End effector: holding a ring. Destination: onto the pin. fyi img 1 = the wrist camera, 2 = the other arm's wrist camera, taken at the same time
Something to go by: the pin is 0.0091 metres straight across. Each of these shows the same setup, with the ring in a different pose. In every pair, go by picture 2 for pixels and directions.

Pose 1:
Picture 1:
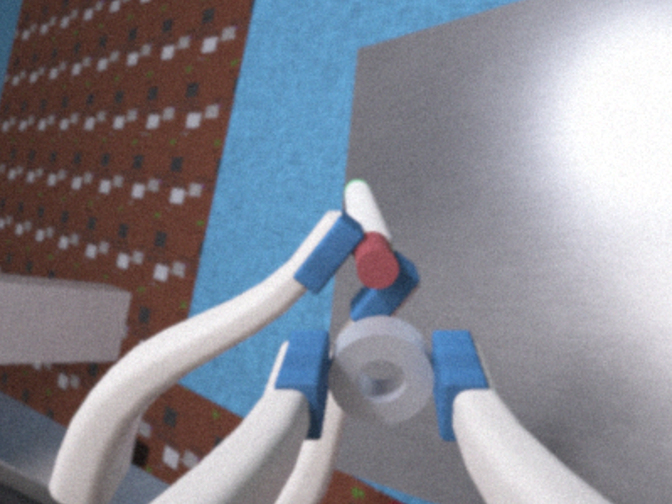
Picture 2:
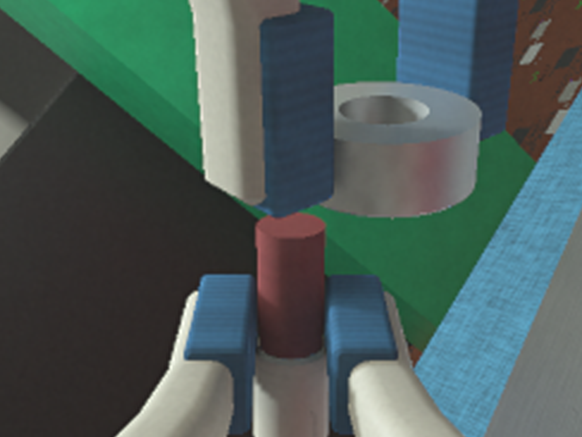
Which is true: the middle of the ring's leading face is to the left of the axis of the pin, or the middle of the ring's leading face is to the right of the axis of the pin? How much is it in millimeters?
right, 10.8 mm
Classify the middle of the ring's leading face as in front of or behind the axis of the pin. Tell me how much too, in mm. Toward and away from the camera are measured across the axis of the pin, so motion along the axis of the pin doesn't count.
in front, 12.0 mm
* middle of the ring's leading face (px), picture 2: [381, 177]
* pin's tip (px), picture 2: [291, 224]
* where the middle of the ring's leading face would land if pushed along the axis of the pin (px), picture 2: [377, 265]
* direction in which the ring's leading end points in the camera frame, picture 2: [0.02, 0.92, 0.40]

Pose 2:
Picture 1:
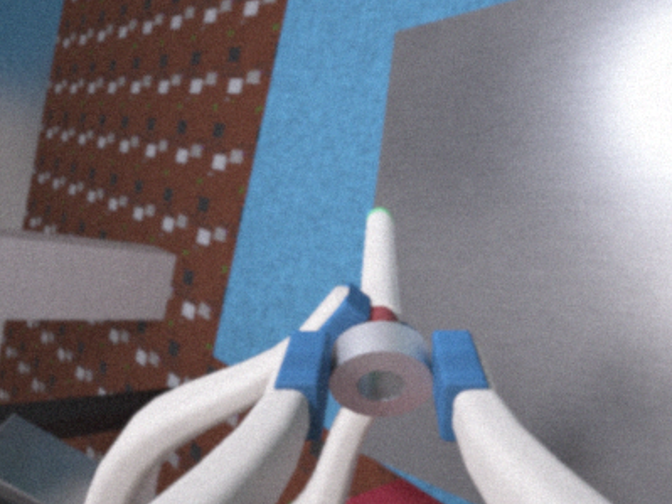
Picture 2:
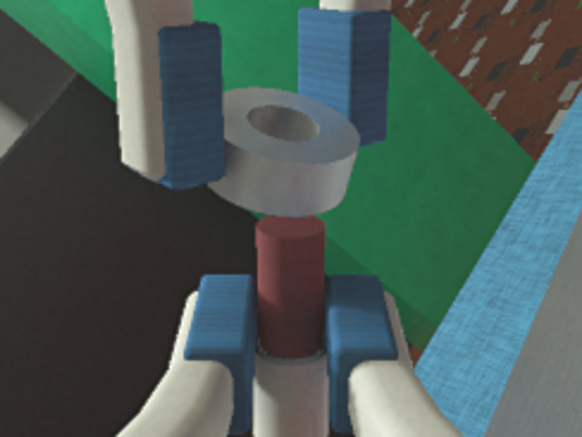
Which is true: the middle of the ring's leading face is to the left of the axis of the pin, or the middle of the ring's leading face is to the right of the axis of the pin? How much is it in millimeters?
left, 2.6 mm
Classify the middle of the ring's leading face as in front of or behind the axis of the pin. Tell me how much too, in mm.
behind, 3.5 mm
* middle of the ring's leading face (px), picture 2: [271, 174]
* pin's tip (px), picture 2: [291, 224]
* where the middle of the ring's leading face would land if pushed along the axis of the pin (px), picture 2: [272, 215]
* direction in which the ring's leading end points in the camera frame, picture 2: [-0.21, 0.85, 0.49]

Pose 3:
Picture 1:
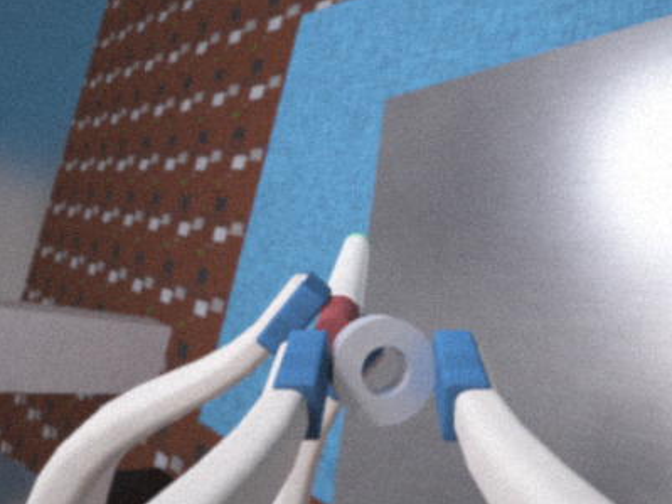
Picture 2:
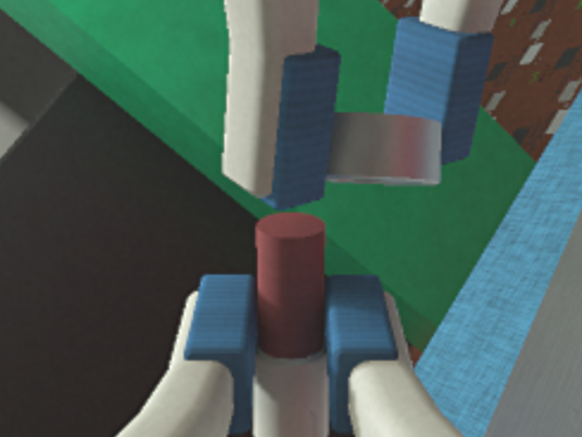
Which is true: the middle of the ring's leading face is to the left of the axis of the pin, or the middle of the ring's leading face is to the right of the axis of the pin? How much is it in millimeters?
right, 9.4 mm
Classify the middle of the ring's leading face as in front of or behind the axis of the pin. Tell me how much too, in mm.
behind, 3.2 mm
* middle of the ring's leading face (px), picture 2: [362, 181]
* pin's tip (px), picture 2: [291, 224]
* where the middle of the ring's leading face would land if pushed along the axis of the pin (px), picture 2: [361, 217]
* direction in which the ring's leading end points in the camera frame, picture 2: [-0.05, 1.00, -0.05]
